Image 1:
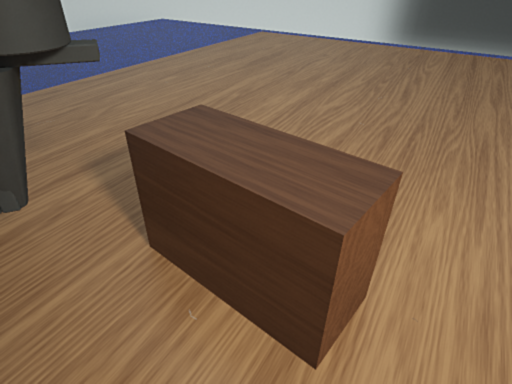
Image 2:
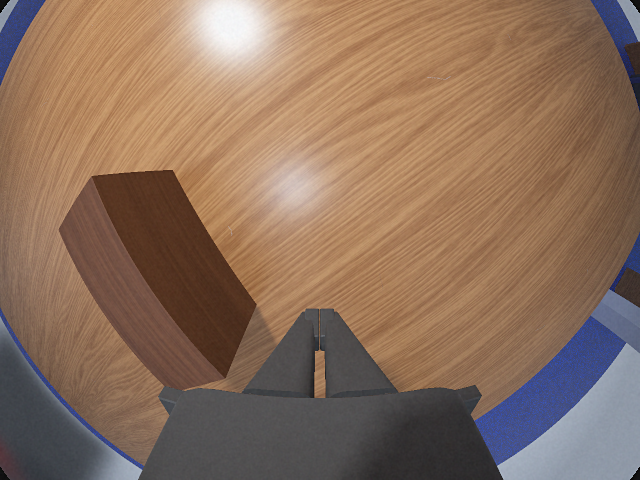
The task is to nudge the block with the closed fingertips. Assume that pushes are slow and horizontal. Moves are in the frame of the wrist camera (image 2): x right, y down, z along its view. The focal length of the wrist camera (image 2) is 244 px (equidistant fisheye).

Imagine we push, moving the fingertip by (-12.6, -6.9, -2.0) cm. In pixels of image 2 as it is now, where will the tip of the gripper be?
(97, 182)

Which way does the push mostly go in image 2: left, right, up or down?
left

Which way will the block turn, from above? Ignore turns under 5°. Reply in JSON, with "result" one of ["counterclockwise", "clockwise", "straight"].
{"result": "counterclockwise"}

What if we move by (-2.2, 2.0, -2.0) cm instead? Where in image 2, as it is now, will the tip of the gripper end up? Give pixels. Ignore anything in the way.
(269, 369)

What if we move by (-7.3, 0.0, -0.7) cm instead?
(178, 310)

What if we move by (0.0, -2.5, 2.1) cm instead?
(319, 260)

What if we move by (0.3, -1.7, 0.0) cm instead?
(325, 281)
